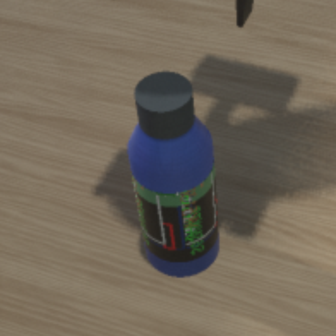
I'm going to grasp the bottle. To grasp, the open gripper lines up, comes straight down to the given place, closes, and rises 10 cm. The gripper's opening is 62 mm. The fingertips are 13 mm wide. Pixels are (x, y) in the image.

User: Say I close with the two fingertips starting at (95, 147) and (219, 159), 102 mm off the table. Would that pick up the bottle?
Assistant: No.
